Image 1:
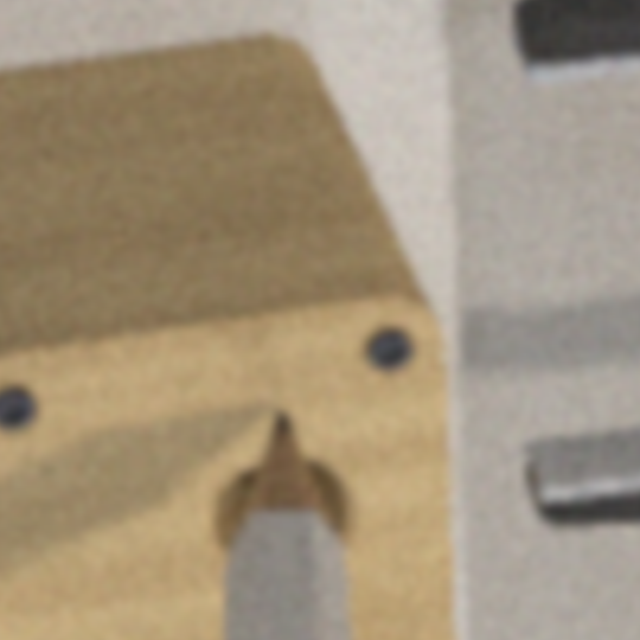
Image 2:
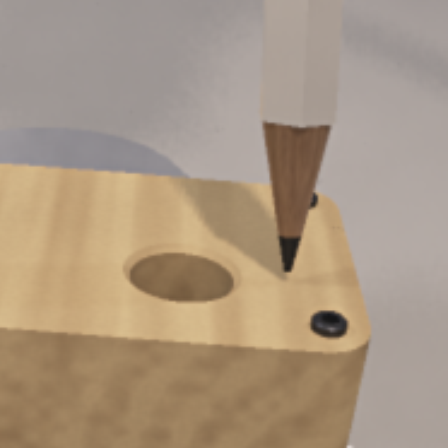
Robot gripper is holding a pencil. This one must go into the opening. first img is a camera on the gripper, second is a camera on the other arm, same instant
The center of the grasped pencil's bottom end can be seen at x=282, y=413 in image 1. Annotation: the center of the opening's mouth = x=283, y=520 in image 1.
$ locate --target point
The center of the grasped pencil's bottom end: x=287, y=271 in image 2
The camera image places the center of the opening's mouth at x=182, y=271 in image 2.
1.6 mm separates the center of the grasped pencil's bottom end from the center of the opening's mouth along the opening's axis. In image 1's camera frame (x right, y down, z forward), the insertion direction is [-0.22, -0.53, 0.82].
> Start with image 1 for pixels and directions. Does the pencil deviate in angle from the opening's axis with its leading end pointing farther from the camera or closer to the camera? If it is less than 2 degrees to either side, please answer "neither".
neither
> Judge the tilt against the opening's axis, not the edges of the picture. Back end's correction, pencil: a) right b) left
a
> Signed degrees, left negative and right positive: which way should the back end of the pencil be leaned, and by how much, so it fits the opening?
+10°
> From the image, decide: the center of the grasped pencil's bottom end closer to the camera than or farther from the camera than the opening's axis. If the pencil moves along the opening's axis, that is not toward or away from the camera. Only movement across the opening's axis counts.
Closer
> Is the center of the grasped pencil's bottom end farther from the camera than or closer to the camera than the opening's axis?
Closer
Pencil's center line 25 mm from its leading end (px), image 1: x=286, y=588
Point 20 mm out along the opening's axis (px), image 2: x=196, y=129
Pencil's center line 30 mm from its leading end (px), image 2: x=301, y=40
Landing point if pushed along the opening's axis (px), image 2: x=285, y=281
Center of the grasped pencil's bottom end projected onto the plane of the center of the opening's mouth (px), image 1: x=279, y=403
